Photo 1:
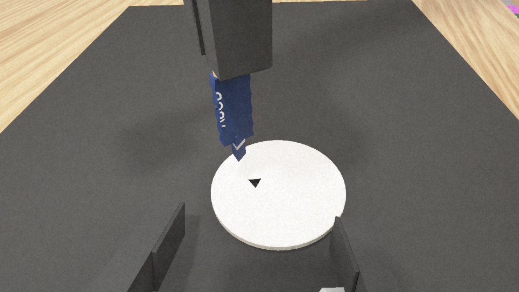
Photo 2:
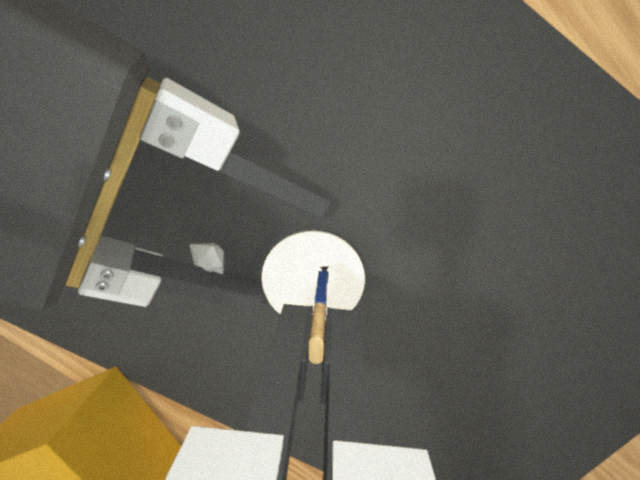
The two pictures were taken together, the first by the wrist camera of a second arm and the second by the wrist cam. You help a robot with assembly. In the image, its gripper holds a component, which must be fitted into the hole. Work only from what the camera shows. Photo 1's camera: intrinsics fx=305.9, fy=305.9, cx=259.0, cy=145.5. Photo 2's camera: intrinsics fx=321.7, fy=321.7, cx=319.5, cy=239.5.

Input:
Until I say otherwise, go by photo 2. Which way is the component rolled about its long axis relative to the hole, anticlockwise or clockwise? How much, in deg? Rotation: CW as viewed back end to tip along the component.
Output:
6° clockwise
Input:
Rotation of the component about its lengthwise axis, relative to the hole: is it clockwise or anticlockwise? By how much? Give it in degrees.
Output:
6° clockwise
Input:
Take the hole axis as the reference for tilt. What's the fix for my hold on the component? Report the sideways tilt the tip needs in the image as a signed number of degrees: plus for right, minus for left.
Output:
-2°
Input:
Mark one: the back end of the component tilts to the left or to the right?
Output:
left
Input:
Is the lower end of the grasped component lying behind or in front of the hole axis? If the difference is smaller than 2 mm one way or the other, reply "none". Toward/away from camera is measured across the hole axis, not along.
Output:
In front
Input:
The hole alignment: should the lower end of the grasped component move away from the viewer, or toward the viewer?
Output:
Away
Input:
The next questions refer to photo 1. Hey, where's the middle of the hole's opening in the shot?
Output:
[255, 182]
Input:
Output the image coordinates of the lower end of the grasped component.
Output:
[239, 156]
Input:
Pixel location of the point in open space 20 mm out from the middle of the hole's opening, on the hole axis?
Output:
[252, 153]
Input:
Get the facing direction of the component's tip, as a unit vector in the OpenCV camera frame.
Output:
[0.03, 0.70, 0.71]
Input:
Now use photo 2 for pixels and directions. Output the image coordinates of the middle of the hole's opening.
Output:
[324, 268]
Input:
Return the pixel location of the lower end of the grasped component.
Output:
[323, 273]
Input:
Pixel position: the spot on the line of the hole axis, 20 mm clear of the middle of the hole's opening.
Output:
[324, 283]
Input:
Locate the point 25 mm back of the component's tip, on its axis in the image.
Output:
[321, 295]
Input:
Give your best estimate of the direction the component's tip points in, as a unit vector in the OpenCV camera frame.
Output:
[0.05, -0.31, 0.95]
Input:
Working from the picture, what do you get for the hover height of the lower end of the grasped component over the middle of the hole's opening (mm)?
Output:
22.0
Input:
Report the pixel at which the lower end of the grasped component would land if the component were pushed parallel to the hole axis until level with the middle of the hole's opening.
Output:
[323, 258]
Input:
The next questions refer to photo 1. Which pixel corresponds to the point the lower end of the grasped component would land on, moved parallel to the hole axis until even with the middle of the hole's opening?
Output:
[243, 188]
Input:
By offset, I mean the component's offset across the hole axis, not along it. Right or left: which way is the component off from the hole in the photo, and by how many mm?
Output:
Left, 6.1 mm
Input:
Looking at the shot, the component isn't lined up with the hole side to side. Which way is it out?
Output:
Left
